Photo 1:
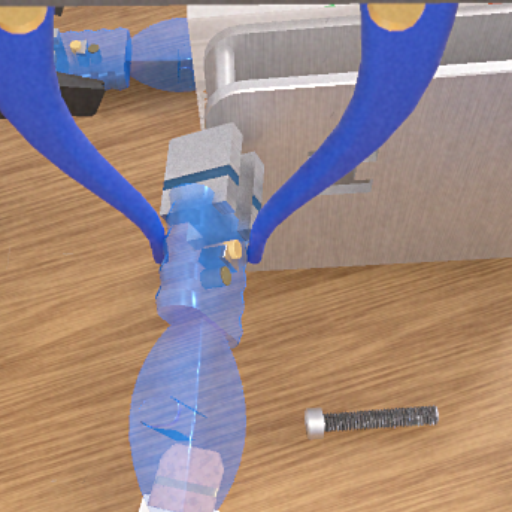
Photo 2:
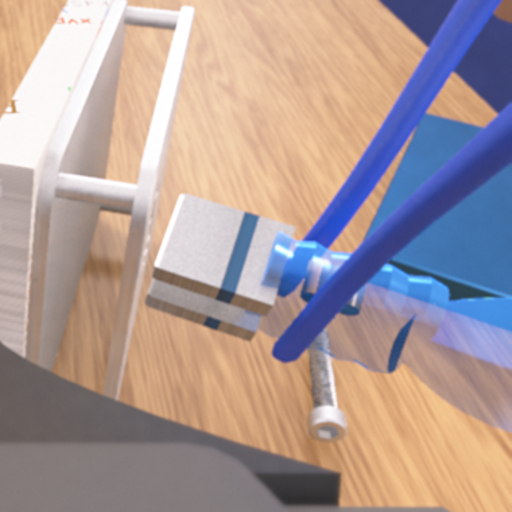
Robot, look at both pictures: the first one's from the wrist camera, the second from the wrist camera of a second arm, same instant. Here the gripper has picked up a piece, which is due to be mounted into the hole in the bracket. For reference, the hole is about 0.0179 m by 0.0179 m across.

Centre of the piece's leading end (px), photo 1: [217, 150]
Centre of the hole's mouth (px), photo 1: [340, 172]
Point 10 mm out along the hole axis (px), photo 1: [344, 202]
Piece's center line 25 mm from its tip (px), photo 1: [208, 238]
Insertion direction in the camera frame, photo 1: [-0.01, -0.90, 0.44]
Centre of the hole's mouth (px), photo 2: [151, 222]
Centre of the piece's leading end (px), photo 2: [162, 250]
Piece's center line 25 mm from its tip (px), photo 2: [288, 291]
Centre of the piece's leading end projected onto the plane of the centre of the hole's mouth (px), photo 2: [143, 247]
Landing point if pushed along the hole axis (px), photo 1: [217, 139]
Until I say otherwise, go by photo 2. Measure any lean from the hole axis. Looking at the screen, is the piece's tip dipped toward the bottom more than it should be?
No
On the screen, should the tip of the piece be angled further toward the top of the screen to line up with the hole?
No
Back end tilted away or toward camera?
toward
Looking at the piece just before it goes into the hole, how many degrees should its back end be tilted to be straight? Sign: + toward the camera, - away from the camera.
-2.1°
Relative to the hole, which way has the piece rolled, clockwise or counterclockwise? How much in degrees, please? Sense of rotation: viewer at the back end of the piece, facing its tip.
23.6° counterclockwise
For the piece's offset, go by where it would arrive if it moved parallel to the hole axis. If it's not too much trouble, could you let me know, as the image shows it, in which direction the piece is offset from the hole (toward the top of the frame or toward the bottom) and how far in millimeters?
Toward the bottom of the frame, 6 mm
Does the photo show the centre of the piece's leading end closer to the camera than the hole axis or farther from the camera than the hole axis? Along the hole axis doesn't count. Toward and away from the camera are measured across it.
Closer
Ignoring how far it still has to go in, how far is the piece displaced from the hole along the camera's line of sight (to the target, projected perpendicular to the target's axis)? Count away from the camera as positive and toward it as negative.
-35 mm
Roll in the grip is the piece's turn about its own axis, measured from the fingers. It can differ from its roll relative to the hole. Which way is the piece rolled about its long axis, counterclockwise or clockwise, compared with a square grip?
Counterclockwise
